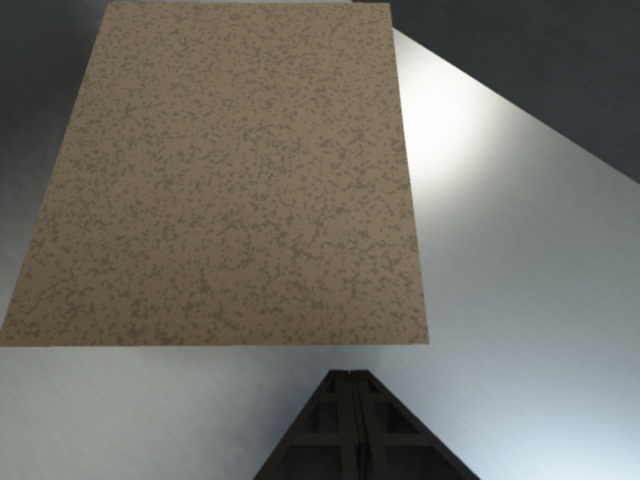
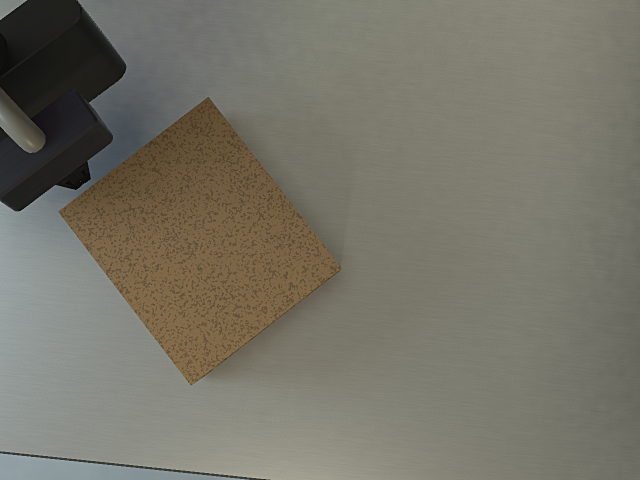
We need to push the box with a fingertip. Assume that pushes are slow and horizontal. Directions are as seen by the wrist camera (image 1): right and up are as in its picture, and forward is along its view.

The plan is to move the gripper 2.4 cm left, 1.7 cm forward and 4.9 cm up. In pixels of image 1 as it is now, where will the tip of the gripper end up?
(281, 238)

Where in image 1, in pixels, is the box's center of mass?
(252, 181)

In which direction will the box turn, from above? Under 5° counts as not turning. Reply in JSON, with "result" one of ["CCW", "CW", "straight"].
{"result": "straight"}
